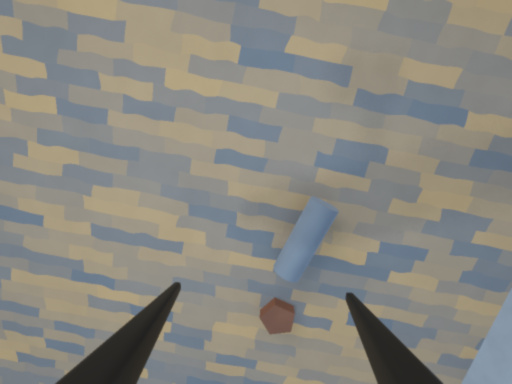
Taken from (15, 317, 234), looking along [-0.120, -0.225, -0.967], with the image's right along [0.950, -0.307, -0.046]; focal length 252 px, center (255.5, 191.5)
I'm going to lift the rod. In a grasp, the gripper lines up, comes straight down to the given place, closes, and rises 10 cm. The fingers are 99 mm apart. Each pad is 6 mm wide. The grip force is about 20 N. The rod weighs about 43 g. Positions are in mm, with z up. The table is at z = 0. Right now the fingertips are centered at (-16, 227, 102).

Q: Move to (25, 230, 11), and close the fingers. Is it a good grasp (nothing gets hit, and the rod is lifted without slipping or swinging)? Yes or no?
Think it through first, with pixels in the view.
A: Open fingertips: (252, 213) and (359, 218)
Their height above the table: 11 mm
Way in: clear.
The fingers overlap it by 17 mm from their tips.
Width at the pads: 29 mm
Once gripped, the pads press on it about 15° from head-on.
Weight: about 43 g
Center of mass: (304, 239), 25 mm horizontally from the middle of where it's gripped
The pads can hold that.
Answer: Yes
